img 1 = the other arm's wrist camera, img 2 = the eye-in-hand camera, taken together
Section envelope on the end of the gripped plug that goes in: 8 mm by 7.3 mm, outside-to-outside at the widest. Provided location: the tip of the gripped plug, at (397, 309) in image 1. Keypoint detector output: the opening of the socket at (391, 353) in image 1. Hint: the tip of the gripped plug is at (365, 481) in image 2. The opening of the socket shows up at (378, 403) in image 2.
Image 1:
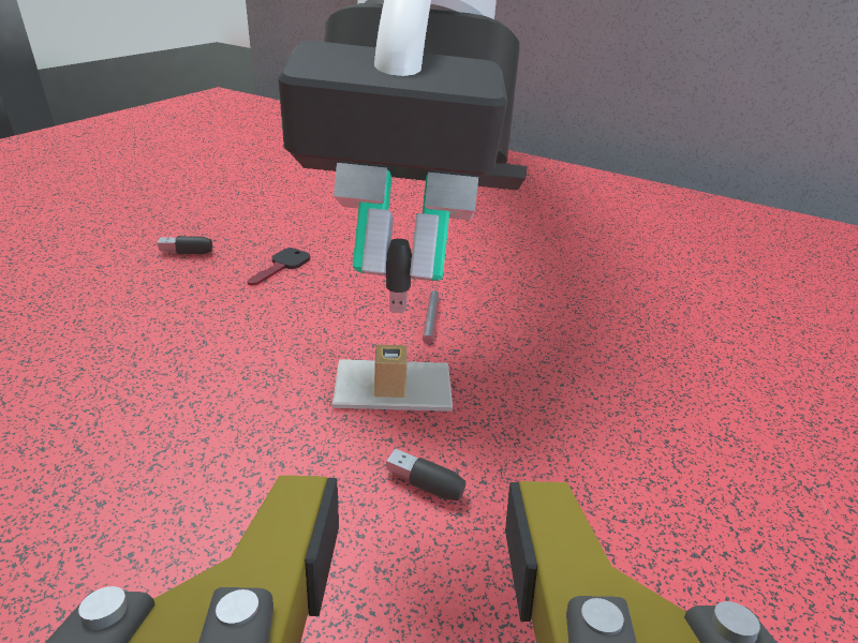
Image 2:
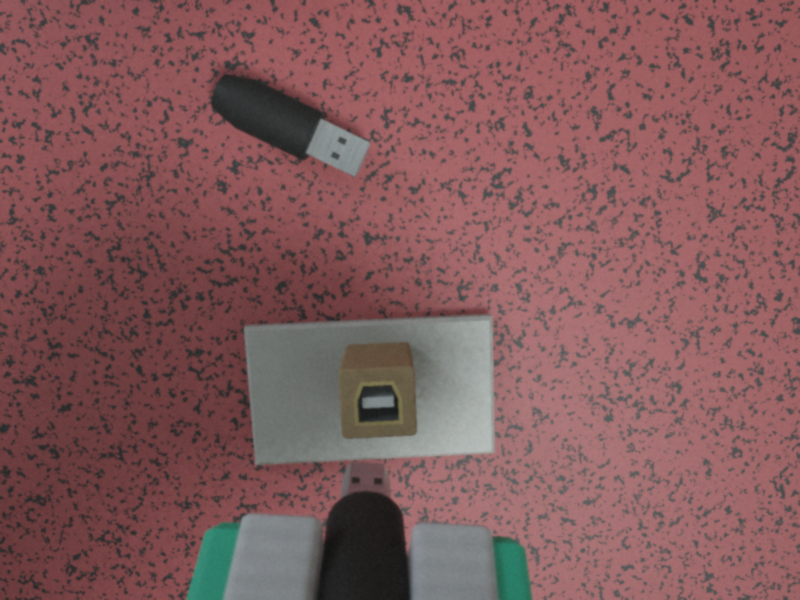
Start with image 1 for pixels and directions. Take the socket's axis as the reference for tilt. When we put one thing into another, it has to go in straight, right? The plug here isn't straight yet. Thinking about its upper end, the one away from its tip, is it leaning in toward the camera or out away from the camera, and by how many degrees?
Out away from the camera, 5 degrees.
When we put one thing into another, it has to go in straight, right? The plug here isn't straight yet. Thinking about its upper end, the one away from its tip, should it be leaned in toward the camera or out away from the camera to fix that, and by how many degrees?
In toward the camera, 5 degrees.
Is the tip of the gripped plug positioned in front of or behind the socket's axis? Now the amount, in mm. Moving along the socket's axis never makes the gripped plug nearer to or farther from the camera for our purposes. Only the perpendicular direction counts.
behind, 5.8 mm
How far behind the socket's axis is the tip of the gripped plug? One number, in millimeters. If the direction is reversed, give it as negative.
5.8
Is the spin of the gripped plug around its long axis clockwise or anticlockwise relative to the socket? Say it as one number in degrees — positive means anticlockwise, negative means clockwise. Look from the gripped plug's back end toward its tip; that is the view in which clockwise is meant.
-6
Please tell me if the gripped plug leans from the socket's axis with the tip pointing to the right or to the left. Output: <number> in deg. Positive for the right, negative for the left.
1
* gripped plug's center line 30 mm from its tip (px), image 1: (399, 251)
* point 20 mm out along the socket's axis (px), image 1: (392, 320)
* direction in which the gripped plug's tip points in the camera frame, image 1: [-0.05, 0.87, 0.49]
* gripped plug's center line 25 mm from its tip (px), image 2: (364, 591)
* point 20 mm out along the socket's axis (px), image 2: (377, 442)
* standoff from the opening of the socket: 22.3 mm
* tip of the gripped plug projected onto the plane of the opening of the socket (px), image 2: (368, 430)
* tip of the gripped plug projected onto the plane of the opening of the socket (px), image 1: (395, 346)
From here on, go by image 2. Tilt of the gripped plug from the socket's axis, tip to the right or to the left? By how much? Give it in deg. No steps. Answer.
left, 1 deg
